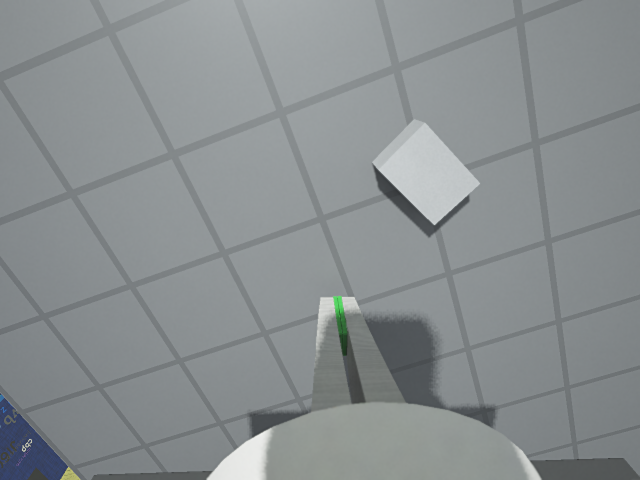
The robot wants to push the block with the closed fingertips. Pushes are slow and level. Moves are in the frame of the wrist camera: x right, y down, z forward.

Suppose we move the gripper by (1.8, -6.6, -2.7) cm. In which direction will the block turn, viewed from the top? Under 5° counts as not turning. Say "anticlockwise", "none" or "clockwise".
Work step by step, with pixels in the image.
The push goes from (337, 306) to (389, 138).
In the image, it goes mostly up.
The center of mass is at (424, 172).
The push's line passes left of the center of mass.
Pushing up, left of the center of mass, turns it clockwise.
Answer: clockwise
